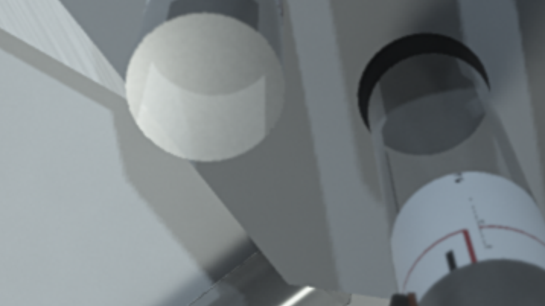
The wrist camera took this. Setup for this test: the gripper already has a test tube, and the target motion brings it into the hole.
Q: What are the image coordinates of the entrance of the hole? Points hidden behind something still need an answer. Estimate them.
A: (423, 95)

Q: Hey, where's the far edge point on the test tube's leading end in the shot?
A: (443, 157)

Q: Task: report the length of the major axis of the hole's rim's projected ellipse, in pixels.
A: 133 px

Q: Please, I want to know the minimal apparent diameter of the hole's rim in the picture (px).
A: 121 px

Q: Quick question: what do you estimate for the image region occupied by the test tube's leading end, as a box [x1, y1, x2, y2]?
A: [374, 57, 485, 159]

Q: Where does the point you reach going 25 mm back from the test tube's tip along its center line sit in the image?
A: (445, 162)

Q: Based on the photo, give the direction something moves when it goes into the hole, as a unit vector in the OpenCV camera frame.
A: [0.02, -0.34, 0.94]

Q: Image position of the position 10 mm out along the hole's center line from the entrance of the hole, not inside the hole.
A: (429, 114)

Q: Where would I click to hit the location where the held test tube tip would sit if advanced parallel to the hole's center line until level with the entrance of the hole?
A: (426, 98)

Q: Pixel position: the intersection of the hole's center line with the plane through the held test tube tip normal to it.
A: (426, 106)

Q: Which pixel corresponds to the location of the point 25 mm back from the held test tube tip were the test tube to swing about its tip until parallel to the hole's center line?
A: (445, 162)
